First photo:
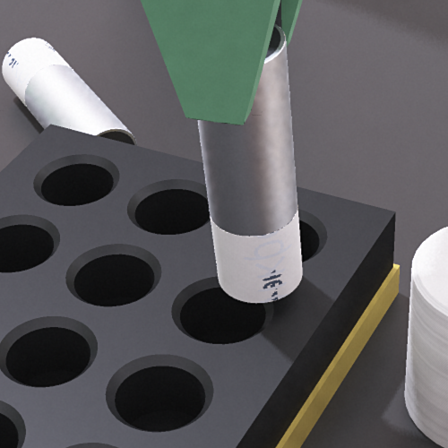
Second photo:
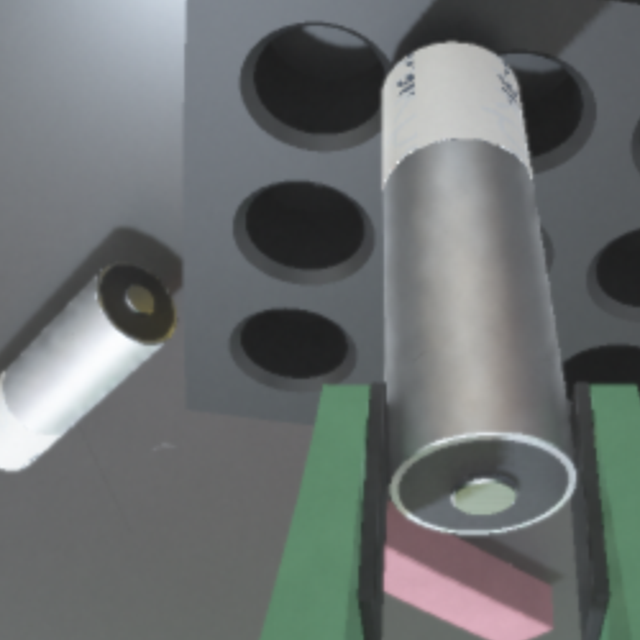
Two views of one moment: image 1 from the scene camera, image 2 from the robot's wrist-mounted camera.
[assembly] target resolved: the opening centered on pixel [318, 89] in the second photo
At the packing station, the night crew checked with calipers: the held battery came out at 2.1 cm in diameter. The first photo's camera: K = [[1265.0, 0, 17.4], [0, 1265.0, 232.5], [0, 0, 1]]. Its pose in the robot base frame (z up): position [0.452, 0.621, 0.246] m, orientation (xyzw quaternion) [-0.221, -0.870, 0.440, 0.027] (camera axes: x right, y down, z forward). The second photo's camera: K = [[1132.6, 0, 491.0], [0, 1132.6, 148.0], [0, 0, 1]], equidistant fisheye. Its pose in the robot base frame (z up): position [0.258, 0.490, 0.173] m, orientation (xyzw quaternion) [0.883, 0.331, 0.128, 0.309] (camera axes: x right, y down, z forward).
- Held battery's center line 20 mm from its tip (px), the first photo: (254, 215)
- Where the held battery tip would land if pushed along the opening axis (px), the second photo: (450, 82)
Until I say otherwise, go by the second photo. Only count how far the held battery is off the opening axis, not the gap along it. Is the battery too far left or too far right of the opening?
right
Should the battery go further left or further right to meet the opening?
left
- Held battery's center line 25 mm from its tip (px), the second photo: (459, 209)
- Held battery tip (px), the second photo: (450, 96)
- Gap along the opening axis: 4 mm
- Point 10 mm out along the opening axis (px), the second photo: (312, 128)
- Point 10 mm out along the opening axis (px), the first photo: (277, 205)
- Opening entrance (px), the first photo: (278, 235)
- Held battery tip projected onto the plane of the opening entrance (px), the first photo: (260, 286)
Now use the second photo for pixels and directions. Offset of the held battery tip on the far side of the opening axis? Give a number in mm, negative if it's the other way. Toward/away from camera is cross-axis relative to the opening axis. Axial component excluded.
-4
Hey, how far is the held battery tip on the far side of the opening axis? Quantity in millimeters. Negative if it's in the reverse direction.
-4
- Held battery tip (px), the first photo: (260, 274)
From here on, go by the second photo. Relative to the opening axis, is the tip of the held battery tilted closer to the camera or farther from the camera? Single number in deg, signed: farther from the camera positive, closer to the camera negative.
-1
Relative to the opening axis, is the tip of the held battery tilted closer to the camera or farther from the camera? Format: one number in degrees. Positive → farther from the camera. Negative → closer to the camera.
-1
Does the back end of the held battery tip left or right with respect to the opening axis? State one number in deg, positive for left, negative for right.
-3
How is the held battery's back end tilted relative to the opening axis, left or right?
Right
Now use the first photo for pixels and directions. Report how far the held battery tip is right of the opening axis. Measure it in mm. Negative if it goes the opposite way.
-5
